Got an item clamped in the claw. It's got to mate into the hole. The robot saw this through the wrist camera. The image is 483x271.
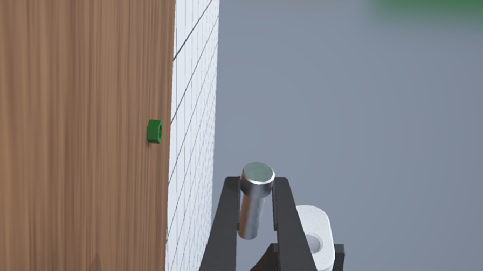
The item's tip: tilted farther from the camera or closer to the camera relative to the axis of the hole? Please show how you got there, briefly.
Tip at (247, 233)
30 mm back along its center line: (257, 176)
If it were straight, that would be at (247, 178)
The difference has a component of 4.0 px farther from the camera
At about 2.11 px/mm, that's 4.0 / 2.11 = 1.9 mm
Its rear end leans asin(1.9 / 30) = 4° that way, so its tip points closer to the camera
Answer: Closer
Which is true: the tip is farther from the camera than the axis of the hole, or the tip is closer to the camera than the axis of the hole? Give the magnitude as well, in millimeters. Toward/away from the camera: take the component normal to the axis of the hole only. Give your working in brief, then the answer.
Tip at (247, 233), hole at (308, 242)
Gap along the axis ≈ 7.1 mm
Pushed straight in, it lands at (246, 244)
Its miss has a component of 9.2 px closer to the camera
Scale that way ≈ 2.09 px/mm
Offset = 9.2 / 2.09 = 4.4 mm
Answer: 4.4 mm closer
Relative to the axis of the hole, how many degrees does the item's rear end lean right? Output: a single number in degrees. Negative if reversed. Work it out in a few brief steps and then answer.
Tip at (247, 233)
30 mm back along its center line: (257, 176)
If it were straight, that would be at (247, 178)
The difference has a component of 9.4 px right
At about 2.93 px/mm, that's 9.4 / 2.93 = 3.2 mm
Its rear end leans asin(3.2 / 30) = 6° that way, so its tip points left
Answer: 6
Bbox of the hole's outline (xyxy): [297, 233, 320, 252]
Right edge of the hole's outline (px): (320, 243)
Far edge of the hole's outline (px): (309, 233)
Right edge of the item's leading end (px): (254, 234)
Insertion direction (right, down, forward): [0.00, 0.77, 0.64]
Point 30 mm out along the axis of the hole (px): (317, 190)
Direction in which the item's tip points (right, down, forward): [-0.12, 0.79, 0.60]
